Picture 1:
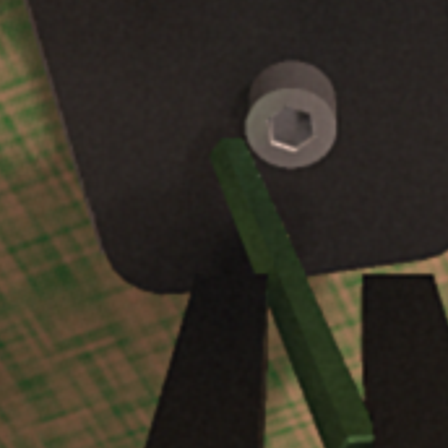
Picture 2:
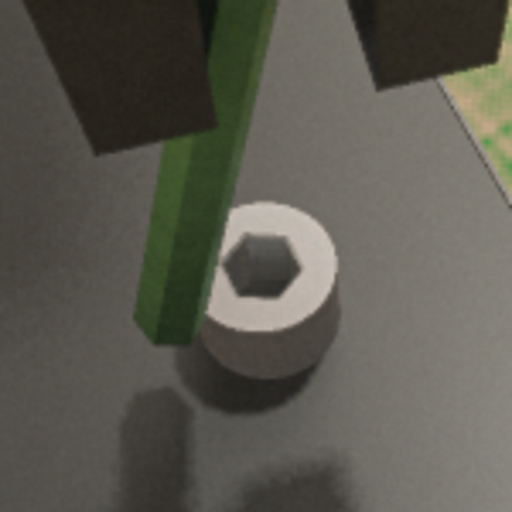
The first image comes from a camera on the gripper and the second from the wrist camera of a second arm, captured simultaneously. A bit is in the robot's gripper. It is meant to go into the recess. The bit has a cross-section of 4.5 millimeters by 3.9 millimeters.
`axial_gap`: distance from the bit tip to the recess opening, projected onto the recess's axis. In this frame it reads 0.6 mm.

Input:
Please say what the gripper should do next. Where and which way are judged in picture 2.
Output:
Swing the bit's back end 14.4° to the left and 2.6° toward the viewer, pivoting on its tip. Twist it 12.9° clockwise, as seen from its back end. Move the bit 6 mm to the right and 3 mm away from the viewer. Then guide it straight in.
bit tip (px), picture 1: (229, 153)
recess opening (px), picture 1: (291, 128)
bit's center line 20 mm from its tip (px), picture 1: (272, 254)
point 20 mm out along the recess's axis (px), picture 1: (288, 236)
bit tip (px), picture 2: (168, 321)
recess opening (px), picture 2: (261, 266)
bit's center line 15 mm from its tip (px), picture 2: (199, 169)
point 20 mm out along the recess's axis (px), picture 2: (229, 74)
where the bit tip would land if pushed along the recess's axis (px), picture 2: (170, 326)
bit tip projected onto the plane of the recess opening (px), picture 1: (229, 151)

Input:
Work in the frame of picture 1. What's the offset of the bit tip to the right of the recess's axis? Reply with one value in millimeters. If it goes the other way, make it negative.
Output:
-6

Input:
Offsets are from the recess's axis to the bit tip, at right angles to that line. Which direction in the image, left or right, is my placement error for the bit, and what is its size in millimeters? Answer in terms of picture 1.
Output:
Left, 6 mm

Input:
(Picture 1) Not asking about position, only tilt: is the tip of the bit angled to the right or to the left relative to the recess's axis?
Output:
left

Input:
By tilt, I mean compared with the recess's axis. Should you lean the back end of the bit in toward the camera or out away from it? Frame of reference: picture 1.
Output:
away

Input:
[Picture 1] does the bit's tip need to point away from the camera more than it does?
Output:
no
